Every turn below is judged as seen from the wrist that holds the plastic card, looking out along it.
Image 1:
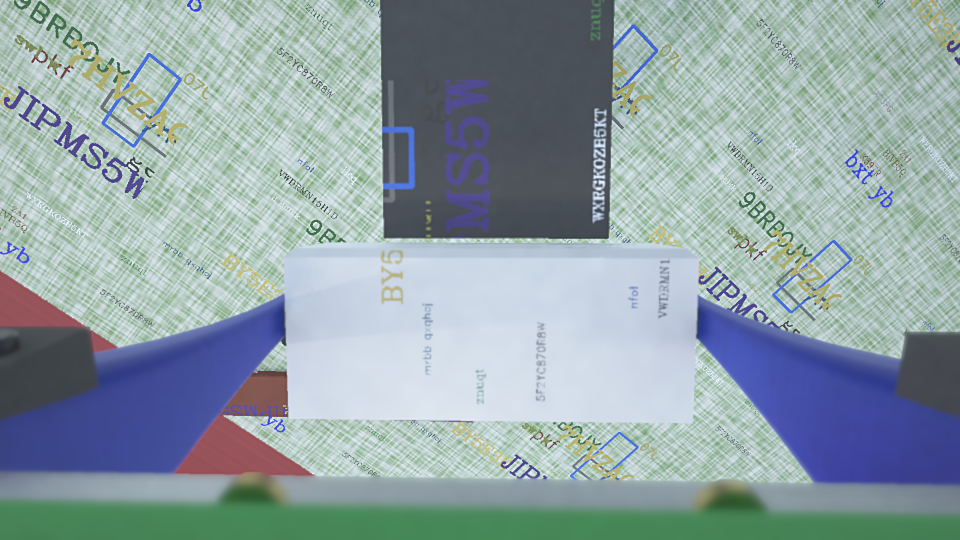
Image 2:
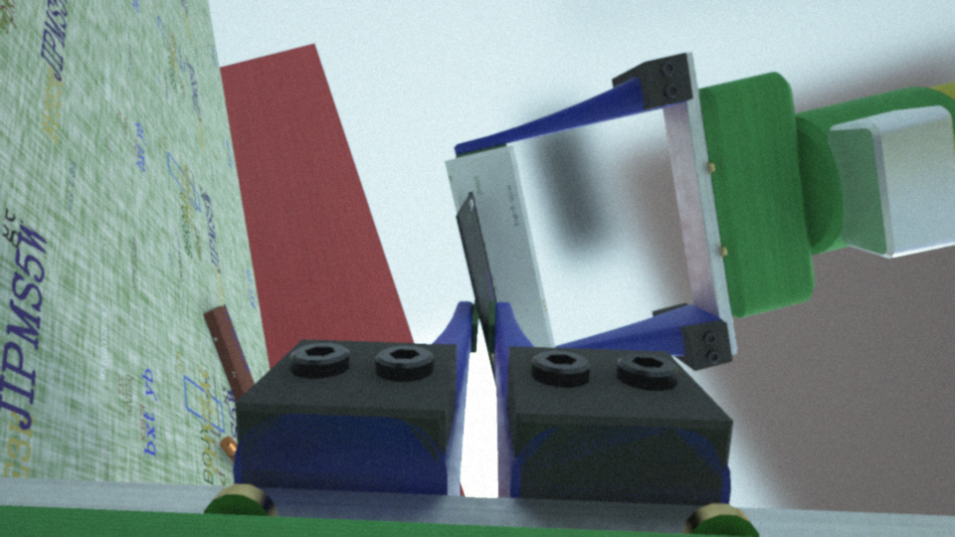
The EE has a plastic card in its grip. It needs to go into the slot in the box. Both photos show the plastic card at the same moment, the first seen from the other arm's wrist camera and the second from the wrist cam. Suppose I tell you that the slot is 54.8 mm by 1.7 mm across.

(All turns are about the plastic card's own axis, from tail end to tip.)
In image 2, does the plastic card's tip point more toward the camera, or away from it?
Away
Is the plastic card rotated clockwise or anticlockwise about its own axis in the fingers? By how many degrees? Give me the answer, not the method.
14° anticlockwise
